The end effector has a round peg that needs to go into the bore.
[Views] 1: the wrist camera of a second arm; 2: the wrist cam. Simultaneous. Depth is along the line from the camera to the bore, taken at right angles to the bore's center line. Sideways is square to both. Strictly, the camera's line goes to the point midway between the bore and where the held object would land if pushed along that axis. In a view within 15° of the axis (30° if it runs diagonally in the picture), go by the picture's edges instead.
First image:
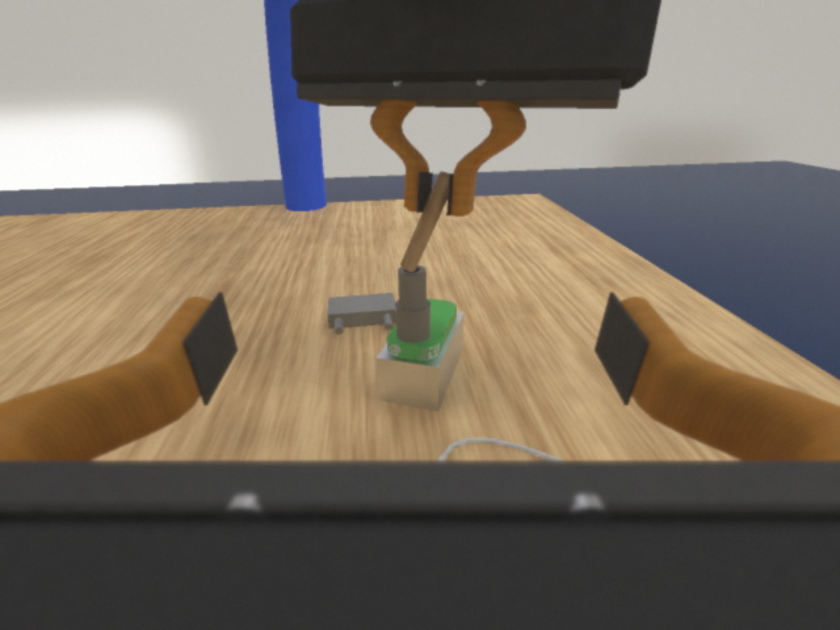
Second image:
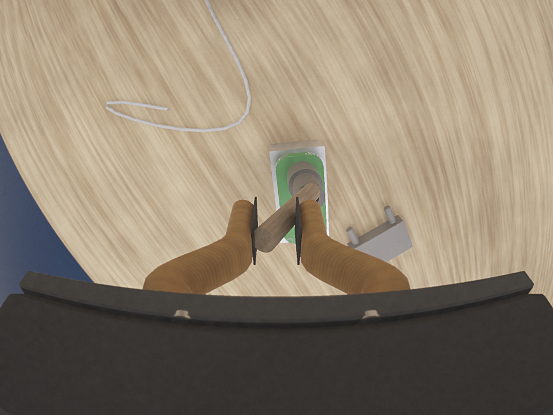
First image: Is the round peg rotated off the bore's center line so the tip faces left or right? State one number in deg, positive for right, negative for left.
-22.1

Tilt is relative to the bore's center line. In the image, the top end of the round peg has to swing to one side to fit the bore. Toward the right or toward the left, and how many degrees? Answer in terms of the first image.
Toward the left, 22.1°

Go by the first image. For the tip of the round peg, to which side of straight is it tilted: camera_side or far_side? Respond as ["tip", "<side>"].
["tip", "far_side"]

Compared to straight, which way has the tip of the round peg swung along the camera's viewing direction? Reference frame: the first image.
Away from the camera

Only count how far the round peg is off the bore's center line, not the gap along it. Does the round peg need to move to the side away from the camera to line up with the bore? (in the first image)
Yes
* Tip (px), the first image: (408, 266)
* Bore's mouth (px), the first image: (411, 269)
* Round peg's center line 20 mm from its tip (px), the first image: (423, 231)
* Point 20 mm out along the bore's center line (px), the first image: (410, 229)
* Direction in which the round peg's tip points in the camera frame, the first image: [-0.36, 0.74, 0.56]
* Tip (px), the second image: (311, 191)
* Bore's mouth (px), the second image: (310, 198)
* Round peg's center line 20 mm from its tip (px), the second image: (295, 207)
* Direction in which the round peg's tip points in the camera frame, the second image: [0.41, -0.35, 0.85]
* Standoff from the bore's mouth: 3 mm
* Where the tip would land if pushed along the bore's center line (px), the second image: (310, 189)
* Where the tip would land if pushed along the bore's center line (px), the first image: (408, 272)
